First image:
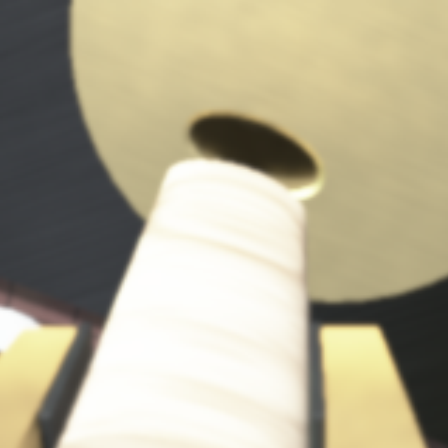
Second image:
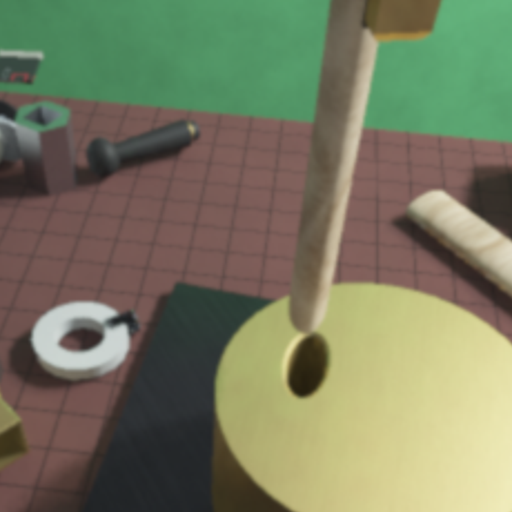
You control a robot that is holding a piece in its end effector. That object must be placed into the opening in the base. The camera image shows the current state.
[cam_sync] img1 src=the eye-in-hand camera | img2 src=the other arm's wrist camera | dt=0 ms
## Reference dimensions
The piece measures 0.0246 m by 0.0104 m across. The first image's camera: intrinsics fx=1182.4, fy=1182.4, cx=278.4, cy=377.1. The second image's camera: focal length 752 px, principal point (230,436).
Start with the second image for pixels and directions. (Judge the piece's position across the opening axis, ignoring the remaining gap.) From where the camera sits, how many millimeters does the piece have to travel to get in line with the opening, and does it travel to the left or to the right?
2.7 mm, to the right
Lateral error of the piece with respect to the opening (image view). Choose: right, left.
Left
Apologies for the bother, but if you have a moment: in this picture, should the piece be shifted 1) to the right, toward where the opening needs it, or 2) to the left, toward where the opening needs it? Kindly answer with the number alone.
1
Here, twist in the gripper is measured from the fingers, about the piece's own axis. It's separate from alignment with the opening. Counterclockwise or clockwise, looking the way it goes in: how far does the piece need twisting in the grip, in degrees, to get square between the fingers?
counterclockwise, 19.2 degrees
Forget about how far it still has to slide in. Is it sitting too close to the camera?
No
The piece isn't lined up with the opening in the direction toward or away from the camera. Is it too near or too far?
Too far
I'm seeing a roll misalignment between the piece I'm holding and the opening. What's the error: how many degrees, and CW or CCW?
3.4° CCW
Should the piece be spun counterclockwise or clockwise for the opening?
Clockwise
